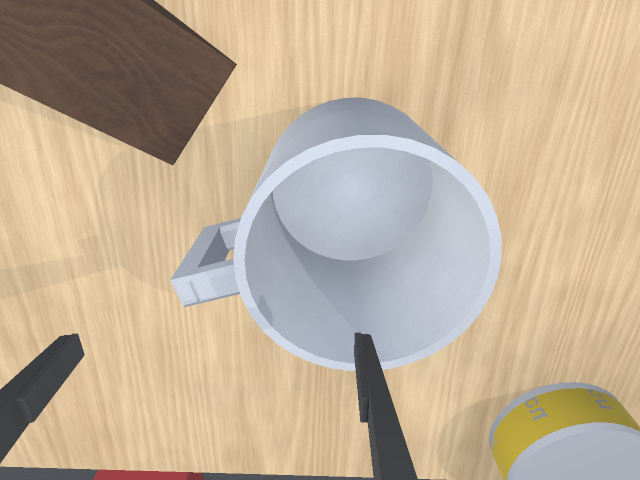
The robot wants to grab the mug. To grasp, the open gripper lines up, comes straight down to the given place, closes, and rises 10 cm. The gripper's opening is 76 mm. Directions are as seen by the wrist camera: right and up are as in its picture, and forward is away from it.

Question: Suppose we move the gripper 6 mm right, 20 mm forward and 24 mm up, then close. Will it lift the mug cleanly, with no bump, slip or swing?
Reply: Yes.

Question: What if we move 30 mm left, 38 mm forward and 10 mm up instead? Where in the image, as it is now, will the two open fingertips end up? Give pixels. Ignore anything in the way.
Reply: [57, 290] and [264, 290]

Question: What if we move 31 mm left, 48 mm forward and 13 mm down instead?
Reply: [70, 346] and [264, 346]

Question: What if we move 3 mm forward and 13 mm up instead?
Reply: [88, 294] and [353, 293]

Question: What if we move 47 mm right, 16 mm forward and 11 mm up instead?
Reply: [257, 296] and [499, 295]

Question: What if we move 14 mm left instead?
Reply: [32, 343] and [304, 342]

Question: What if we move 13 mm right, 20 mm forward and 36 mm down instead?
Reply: [155, 440] and [389, 441]

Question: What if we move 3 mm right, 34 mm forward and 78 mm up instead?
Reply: [141, 104] and [353, 102]
